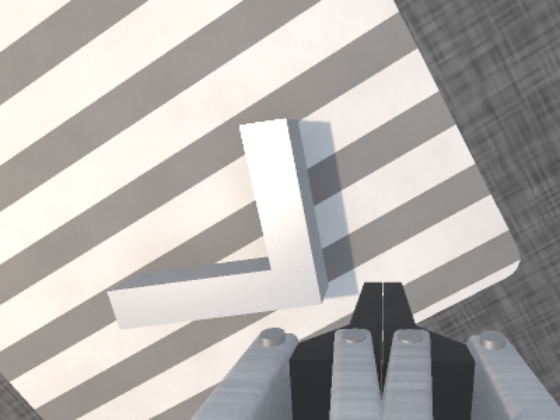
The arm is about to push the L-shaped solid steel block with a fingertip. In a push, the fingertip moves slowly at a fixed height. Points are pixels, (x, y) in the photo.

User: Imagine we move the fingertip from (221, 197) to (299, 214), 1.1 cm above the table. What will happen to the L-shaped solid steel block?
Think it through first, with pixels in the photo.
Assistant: In the photo, it goes mostly right.
The center of mass is at (247, 252).
The push's line passes above the center of mass.
Pushing right, above the center of mass, turns it clockwise.
Answer: It slides, and turns clockwise by about 20° (seen from above).
